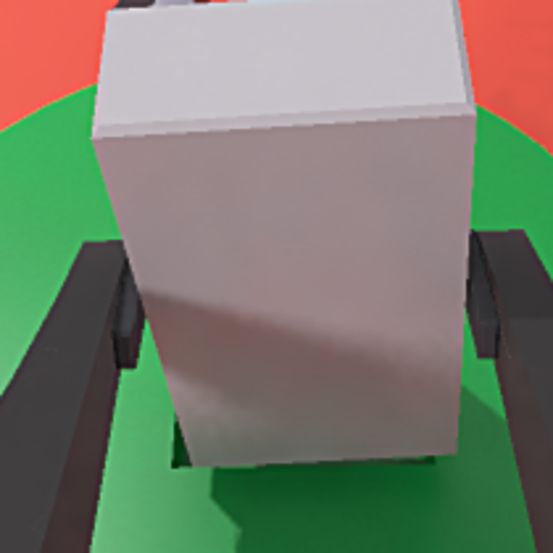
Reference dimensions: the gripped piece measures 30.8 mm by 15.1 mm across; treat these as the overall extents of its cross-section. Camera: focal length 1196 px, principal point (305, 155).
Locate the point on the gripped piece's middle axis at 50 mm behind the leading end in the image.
(290, 132)
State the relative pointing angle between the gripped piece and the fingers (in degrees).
67°
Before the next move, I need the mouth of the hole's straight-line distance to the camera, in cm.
15.4 cm
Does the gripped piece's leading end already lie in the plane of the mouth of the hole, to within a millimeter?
No
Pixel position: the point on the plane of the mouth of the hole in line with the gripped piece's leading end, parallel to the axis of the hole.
(322, 424)
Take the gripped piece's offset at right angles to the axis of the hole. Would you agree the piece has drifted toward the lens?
Yes
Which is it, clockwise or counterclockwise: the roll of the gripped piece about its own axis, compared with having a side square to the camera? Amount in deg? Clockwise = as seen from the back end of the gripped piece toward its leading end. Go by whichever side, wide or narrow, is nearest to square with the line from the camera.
Clockwise, 4°
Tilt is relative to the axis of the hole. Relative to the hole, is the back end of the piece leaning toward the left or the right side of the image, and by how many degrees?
Toward the left side, 3 degrees
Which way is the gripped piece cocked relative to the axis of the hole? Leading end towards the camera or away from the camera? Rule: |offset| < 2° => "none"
none
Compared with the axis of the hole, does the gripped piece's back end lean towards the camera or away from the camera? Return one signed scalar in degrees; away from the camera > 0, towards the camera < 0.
-1
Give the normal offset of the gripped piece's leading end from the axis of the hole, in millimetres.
4 mm
